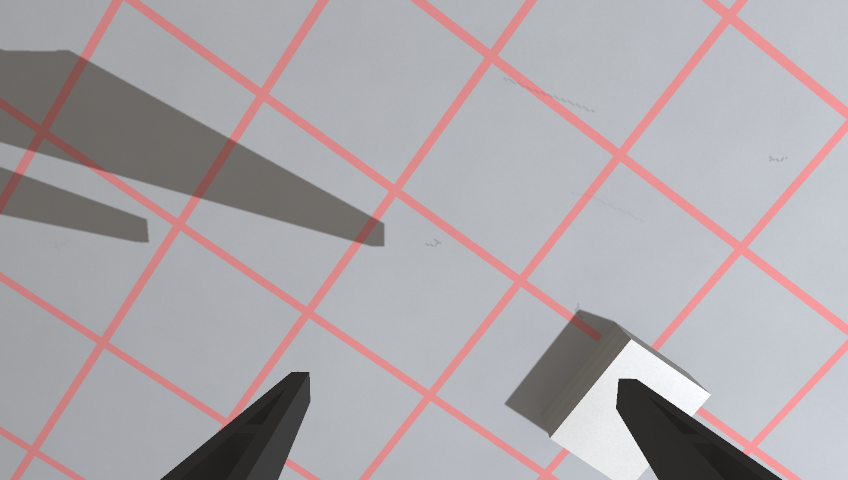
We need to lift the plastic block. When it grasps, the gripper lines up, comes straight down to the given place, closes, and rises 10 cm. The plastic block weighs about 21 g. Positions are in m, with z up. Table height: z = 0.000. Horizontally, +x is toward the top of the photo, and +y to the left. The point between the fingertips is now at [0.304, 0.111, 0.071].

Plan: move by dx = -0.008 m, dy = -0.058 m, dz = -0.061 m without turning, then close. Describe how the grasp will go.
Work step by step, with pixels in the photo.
Open fingertips: [527, 326] and [732, 330]
Their height above the table: 0.010 m
Way in: clear.
The fingers overlap it by 0.007 m from their tips.
They only catch its edge, so the first finger pushes it aside.
Answer: A finger catches its edge, and pushes it aside.

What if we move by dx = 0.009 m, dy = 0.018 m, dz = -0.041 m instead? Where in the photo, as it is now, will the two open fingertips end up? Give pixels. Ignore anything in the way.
[279, 294] and [509, 298]

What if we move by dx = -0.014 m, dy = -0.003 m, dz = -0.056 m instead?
[357, 349] and [565, 353]
